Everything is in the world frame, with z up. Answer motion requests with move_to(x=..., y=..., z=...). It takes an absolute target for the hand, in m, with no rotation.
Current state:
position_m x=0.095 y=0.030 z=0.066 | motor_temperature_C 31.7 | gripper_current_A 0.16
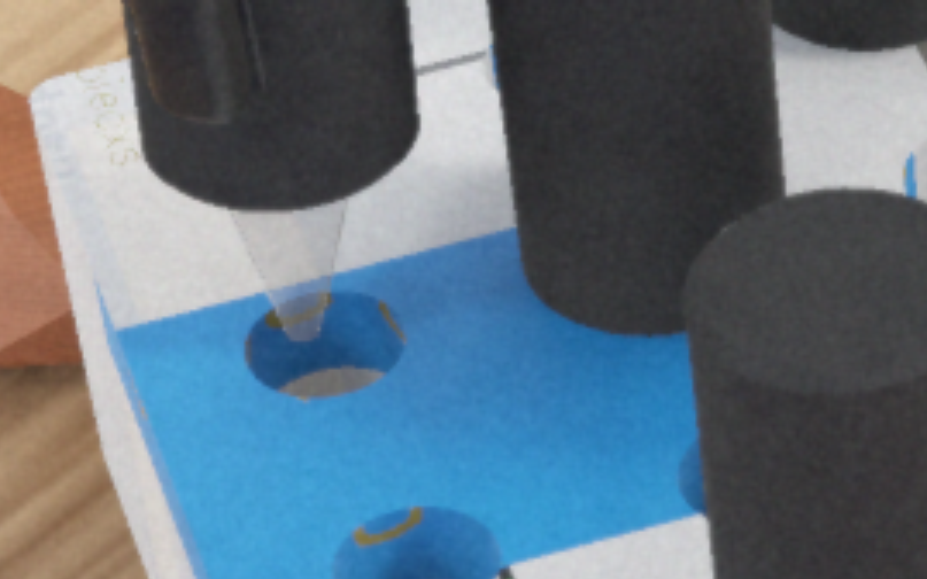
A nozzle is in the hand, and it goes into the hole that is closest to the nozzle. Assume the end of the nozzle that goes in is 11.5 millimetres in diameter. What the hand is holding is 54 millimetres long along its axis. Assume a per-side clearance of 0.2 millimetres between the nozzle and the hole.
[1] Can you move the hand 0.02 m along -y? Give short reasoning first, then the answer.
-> Now at x=0.095 y=0.030 z=0.066
Move by x=0.000 y=-0.020 z=0.000
x: 0.095 + 0.000 = 0.095
y: 0.030 - 0.020 = 0.010
z: 0.066 + 0.000 = 0.066
Answer: move_to(x=0.095, y=0.010, z=0.066)

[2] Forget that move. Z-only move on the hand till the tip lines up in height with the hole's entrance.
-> move_to(x=0.095, y=0.030, z=0.066)

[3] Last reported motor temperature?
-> 31.7 C
